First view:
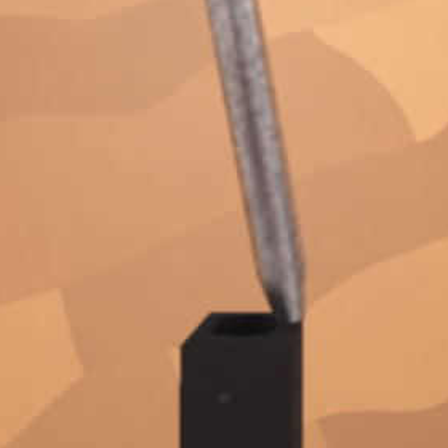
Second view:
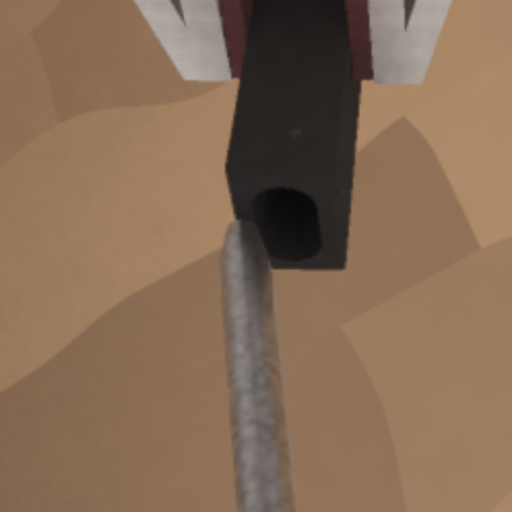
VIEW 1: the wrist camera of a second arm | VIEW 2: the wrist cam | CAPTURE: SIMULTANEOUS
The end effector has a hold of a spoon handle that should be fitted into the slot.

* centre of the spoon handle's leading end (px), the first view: [292, 317]
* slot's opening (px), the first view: [246, 324]
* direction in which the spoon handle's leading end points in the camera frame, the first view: [0.19, 0.98, -0.01]
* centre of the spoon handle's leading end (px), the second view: [244, 238]
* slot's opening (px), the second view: [287, 225]
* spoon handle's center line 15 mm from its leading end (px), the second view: [258, 403]
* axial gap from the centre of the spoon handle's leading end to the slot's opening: 0.4 mm
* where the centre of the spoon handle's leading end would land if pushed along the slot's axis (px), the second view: [244, 235]
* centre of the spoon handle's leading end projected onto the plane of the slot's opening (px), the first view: [292, 321]

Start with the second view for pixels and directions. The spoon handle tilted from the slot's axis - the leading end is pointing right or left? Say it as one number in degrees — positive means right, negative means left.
-11

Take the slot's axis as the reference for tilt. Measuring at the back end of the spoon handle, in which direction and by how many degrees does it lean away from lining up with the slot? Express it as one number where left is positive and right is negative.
-11°

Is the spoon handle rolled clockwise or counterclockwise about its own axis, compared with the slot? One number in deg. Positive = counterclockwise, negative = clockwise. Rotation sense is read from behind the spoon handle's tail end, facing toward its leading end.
0

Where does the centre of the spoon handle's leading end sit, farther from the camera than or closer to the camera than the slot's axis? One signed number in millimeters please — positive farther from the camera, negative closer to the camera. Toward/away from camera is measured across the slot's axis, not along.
1.9

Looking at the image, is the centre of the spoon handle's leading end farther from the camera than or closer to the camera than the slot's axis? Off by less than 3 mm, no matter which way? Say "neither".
neither

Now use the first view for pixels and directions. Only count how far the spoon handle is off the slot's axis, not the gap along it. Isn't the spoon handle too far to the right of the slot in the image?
Yes

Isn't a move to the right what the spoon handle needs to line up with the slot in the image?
No

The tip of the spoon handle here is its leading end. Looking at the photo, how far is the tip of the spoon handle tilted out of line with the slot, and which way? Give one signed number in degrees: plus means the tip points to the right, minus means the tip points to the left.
11°
